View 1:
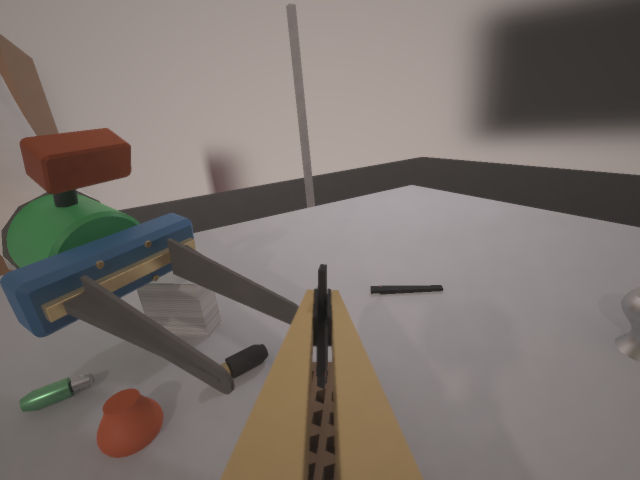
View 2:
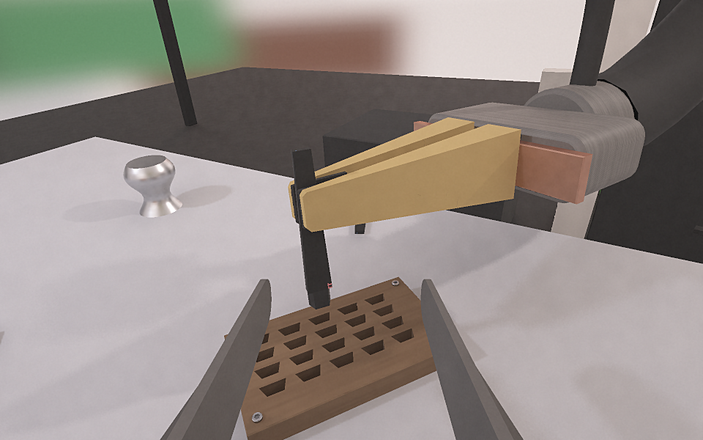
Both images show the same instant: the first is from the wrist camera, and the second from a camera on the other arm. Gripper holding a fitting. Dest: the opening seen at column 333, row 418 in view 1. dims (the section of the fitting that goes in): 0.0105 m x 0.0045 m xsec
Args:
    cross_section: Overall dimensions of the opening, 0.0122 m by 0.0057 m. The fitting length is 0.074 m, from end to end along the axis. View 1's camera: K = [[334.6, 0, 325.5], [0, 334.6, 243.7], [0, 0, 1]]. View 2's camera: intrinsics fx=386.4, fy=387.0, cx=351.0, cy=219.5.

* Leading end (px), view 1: [322, 382]
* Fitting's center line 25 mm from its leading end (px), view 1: [322, 347]
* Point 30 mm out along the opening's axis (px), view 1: [329, 378]
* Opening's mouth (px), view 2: [327, 331]
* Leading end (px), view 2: [321, 305]
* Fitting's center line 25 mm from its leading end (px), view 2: [315, 258]
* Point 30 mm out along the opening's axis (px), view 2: [323, 285]
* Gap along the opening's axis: 23.7 mm
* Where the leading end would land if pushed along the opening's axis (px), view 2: [325, 341]
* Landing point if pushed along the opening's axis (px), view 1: [325, 413]
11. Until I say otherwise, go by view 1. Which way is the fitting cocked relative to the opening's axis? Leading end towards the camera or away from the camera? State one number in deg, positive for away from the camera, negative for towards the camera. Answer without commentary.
1
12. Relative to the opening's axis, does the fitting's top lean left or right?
Right
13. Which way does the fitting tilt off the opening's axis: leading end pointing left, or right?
Left
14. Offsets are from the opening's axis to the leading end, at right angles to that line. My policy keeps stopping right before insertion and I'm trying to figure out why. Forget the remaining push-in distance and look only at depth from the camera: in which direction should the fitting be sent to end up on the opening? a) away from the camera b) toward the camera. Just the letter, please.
b
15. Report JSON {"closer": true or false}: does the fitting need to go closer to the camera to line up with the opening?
{"closer": true}
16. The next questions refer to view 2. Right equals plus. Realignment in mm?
1.7 mm
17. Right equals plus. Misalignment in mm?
-1.7 mm
